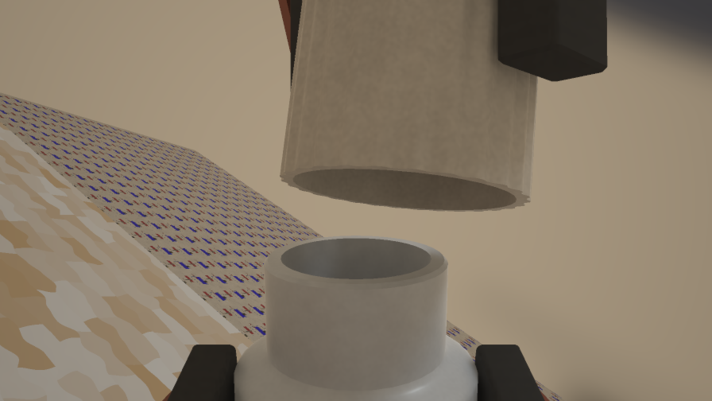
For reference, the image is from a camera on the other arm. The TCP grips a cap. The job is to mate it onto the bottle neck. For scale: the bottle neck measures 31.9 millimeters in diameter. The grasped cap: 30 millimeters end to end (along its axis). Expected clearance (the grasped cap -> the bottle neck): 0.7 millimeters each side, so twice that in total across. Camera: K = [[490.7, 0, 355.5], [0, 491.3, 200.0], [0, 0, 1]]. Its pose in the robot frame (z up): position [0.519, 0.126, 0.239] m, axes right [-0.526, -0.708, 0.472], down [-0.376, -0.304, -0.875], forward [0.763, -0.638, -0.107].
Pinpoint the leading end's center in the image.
(401,193)
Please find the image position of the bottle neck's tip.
(356,255)
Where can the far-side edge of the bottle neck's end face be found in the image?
(359,235)
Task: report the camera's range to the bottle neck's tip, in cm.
8.7 cm
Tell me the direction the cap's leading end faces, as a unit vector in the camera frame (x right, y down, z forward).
[-0.11, 0.99, -0.13]
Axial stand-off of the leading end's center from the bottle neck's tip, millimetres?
12.5 mm
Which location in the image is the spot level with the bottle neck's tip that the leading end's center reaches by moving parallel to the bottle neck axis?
(400,272)
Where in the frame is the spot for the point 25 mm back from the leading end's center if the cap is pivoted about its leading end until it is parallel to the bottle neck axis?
(404,21)
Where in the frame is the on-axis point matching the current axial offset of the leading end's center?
(356,185)
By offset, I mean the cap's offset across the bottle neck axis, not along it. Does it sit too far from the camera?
No.
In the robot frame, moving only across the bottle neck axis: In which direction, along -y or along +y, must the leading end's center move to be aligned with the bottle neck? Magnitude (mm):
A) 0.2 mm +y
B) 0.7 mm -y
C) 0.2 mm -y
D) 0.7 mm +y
B
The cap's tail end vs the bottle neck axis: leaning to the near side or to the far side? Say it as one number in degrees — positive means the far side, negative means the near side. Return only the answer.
17
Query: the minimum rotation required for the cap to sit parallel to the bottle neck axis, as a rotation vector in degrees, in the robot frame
[-14, -8, 8]
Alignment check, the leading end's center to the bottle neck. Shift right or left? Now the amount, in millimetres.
left, 7.4 mm
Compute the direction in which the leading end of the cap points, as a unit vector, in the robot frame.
[-0.42, -0.14, -0.90]
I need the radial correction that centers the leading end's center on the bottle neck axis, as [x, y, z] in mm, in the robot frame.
[11.6, -0.7, -3.0]
